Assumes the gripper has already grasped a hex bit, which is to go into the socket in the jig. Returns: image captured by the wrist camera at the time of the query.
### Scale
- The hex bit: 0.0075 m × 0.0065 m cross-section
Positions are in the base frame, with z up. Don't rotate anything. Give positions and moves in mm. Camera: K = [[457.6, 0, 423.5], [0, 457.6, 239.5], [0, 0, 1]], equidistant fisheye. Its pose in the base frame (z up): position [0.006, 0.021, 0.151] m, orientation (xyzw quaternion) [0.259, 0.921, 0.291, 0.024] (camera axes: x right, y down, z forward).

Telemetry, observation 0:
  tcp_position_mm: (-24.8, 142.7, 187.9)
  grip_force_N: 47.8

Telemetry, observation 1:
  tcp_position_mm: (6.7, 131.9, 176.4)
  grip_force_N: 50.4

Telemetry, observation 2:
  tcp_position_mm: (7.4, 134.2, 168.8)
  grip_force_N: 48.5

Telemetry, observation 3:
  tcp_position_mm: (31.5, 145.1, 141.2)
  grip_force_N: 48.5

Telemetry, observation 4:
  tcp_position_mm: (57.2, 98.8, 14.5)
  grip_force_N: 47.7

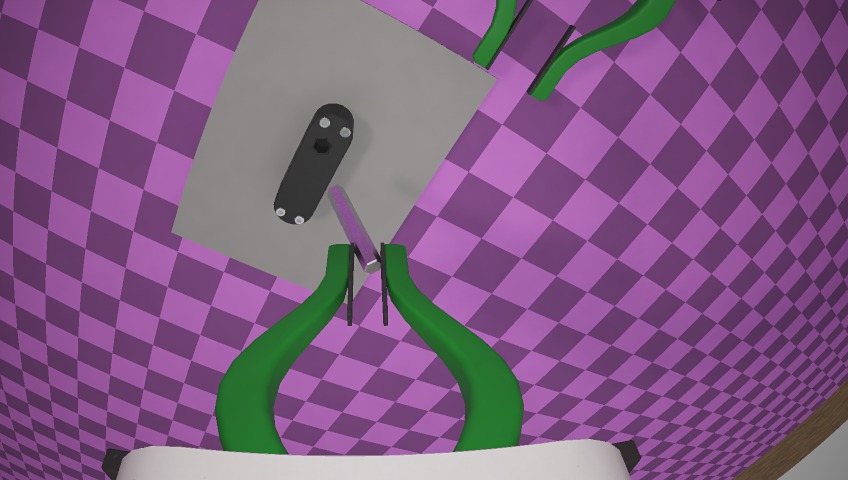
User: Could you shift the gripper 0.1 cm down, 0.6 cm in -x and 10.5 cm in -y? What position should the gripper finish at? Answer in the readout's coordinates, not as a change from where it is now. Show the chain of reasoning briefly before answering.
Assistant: Now at (57.2, 98.8, 14.5)
Move by (-6.0, -105.0, -1.0)
x: 57.2 - 6.0 = 51.2
y: 98.8 - 105.0 = -6.2
z: 14.5 - 1.0 = 13.5
=> (51.2, -6.2, 13.5)
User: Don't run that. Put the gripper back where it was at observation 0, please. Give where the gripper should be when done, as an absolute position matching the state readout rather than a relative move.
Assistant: (-24.8, 142.7, 187.9)
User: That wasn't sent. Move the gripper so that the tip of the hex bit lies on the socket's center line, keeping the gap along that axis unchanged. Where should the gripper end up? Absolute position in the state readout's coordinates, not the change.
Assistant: (59.8, 88.3, 14.5)
